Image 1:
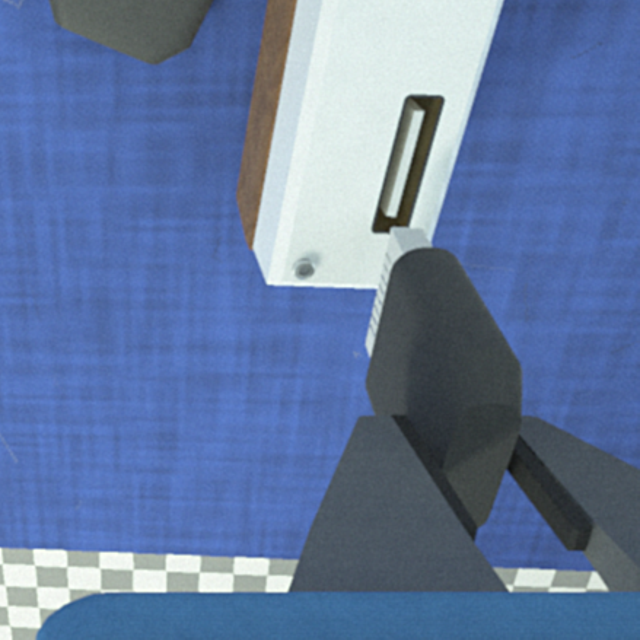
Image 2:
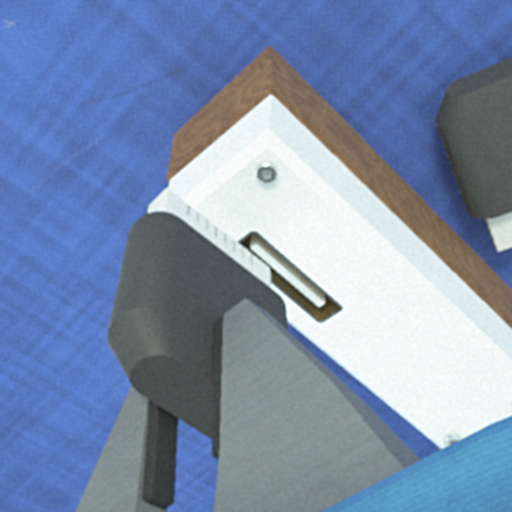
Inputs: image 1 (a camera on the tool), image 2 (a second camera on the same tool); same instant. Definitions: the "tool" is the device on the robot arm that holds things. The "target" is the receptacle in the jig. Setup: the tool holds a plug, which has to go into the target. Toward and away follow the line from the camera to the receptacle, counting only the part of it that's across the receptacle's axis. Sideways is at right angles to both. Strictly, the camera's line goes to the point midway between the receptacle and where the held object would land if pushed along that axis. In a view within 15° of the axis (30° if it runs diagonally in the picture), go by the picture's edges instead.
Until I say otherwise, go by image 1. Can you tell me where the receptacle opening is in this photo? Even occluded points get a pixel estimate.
(406, 167)
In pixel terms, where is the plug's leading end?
(392, 288)
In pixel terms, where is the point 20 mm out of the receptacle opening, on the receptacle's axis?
(452, 223)
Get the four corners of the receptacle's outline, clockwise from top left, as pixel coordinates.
(408, 96), (442, 98), (404, 232), (373, 230)
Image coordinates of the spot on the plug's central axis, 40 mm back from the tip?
(463, 448)
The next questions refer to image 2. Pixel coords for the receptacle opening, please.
(288, 278)
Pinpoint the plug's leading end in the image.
(210, 237)
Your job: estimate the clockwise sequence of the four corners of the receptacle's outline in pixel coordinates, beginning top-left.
(232, 247), (253, 232), (341, 308), (320, 321)
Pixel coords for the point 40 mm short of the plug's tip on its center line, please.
(204, 385)
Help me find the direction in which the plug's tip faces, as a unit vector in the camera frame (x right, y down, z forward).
[0.01, -0.55, 0.83]
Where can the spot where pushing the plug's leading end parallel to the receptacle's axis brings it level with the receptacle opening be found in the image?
(214, 215)
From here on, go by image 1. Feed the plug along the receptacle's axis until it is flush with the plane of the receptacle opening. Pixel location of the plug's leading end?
(379, 267)
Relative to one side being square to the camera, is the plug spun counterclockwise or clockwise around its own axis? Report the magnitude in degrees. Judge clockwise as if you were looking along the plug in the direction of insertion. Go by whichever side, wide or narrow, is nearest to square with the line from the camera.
clockwise, 29.1°
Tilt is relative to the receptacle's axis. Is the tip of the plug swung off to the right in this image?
Yes.
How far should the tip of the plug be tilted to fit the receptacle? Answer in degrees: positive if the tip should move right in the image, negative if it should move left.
-4.3°
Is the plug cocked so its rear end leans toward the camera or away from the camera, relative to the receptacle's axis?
toward
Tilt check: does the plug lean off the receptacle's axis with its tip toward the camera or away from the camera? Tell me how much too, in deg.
away, 4.0°
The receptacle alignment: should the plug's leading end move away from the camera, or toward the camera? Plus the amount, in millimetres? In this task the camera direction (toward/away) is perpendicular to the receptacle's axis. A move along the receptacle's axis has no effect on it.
toward, 16.1 mm
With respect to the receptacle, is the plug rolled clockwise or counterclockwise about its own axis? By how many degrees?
counterclockwise, 2.3°
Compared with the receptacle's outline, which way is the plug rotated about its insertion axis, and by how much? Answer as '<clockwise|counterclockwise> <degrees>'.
counterclockwise 2.3
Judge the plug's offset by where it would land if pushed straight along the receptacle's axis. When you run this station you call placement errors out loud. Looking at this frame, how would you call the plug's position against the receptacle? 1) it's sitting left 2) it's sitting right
1
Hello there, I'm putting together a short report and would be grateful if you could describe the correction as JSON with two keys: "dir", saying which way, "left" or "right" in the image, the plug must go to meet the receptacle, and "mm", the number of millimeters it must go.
{"dir": "right", "mm": 14.0}
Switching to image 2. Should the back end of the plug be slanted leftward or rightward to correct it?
It should be slanted leftward.
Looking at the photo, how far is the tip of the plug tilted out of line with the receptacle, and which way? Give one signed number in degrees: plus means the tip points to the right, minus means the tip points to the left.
-4.0°
